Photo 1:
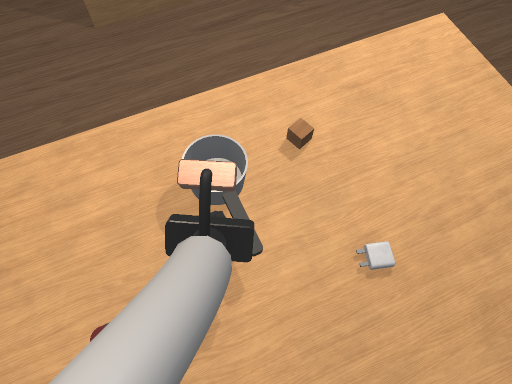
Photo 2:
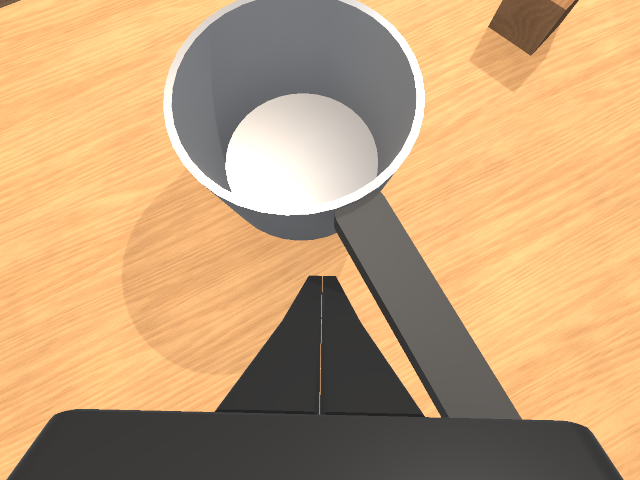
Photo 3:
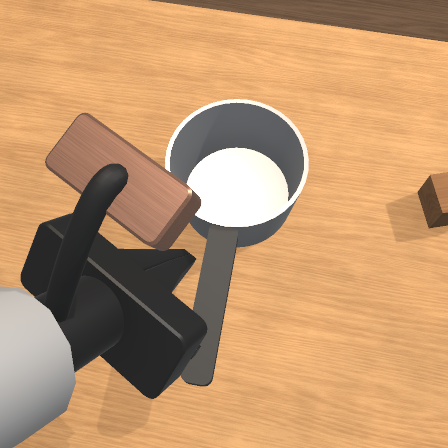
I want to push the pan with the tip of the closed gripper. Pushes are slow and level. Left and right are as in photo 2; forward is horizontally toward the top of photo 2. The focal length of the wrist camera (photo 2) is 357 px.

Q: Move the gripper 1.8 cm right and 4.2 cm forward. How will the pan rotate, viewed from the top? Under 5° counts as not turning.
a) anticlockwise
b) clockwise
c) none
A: a

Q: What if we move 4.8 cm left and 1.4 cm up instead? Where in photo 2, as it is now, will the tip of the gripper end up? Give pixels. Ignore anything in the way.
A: (210, 275)

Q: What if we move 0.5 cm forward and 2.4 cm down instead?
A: (322, 278)

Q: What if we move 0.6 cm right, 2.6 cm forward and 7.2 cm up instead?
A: (344, 154)

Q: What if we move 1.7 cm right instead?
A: (358, 280)

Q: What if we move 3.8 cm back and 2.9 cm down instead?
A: (322, 361)

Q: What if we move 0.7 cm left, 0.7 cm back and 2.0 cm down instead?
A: (307, 300)

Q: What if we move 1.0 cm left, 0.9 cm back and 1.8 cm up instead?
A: (296, 296)
